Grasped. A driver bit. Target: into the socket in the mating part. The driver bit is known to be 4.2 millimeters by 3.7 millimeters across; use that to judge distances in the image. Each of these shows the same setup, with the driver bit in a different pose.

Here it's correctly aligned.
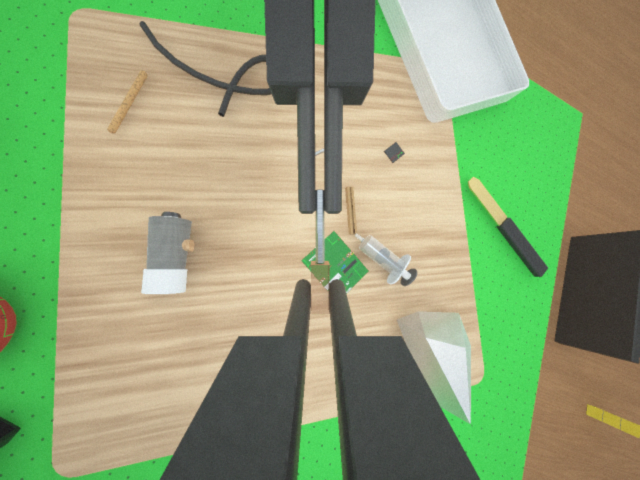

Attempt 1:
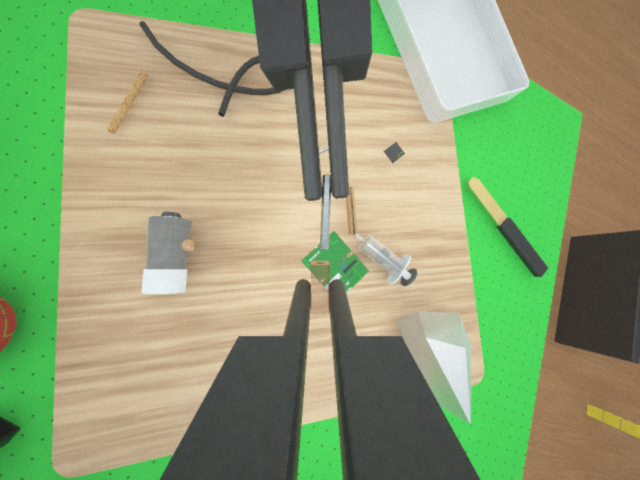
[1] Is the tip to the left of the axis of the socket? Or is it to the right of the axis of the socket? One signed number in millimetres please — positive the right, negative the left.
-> 2
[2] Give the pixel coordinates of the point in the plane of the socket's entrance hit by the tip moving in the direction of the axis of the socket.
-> (324, 262)

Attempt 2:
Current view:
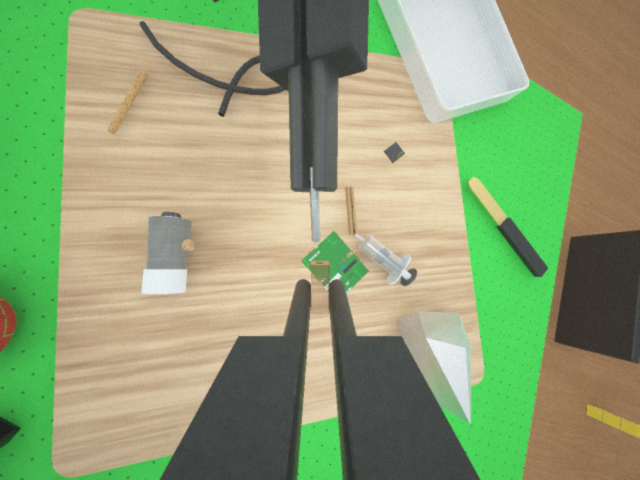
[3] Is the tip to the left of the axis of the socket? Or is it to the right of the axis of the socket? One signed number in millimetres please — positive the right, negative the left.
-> -2
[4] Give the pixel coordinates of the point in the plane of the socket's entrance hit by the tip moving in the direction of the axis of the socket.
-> (316, 261)

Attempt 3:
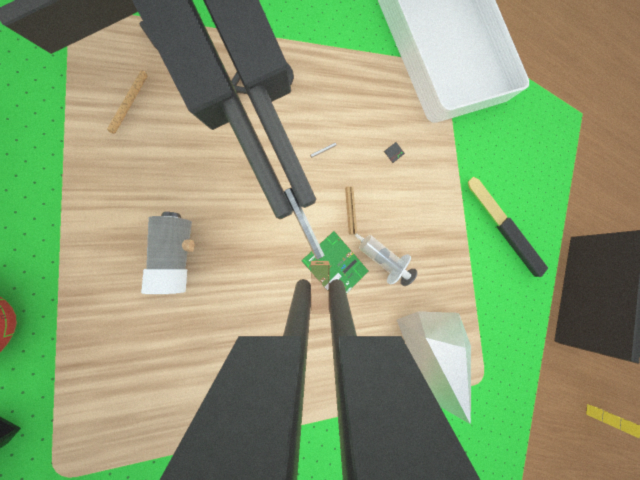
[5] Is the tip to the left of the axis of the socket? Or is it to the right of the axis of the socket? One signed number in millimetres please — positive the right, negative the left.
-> 0
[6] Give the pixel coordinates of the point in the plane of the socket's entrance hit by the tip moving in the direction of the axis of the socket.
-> (320, 264)

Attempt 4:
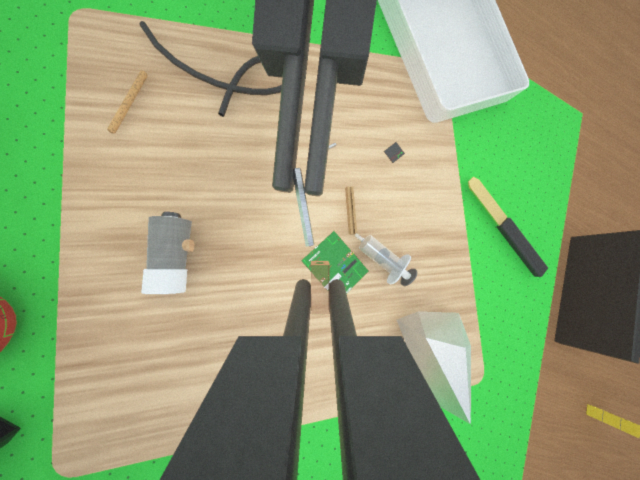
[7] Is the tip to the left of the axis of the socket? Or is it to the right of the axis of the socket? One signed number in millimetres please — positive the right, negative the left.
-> -4
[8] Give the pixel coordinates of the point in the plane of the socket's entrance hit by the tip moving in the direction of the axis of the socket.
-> (310, 265)

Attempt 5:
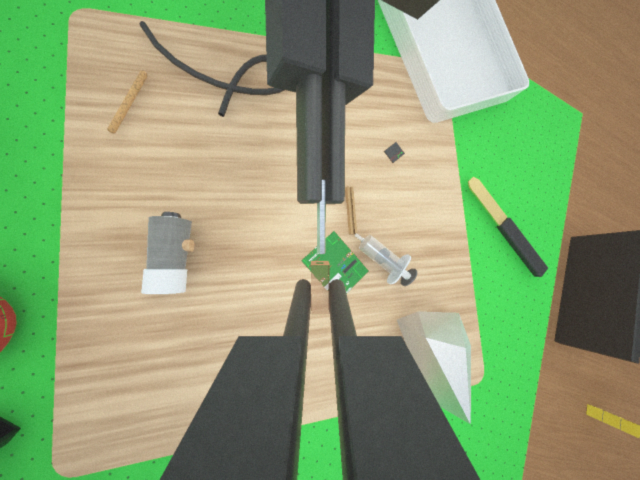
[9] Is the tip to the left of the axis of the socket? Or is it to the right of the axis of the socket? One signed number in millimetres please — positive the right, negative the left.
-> 1
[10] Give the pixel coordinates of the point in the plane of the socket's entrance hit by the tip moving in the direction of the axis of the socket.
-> (321, 262)

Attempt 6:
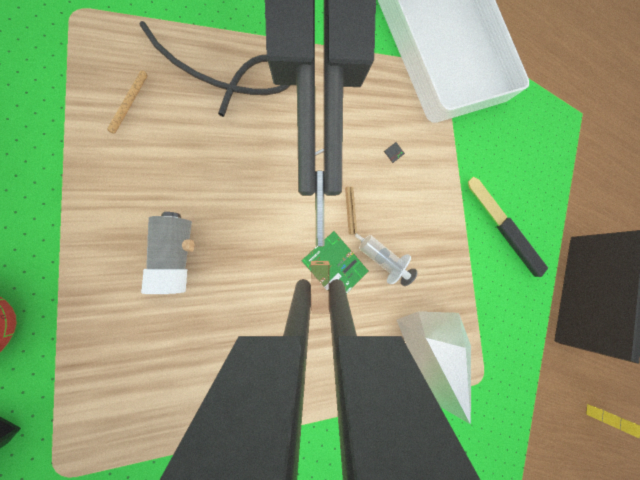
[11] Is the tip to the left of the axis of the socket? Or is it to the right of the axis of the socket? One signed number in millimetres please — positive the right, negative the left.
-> 0
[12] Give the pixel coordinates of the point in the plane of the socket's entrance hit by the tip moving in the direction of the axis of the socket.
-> (319, 263)
